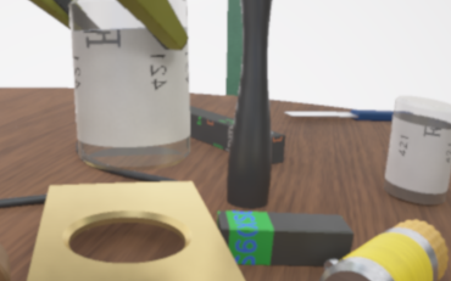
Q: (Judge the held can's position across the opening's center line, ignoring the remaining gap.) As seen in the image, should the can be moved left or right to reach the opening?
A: Left
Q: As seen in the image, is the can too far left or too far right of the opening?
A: Too far right
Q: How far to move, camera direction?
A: 6 mm toward the camera.
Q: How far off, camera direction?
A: 6 mm too far from the camera.
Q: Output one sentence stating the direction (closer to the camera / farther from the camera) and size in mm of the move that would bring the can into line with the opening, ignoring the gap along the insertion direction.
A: Move it 6 mm closer to the camera.
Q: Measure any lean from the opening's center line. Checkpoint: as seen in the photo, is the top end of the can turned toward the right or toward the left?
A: left
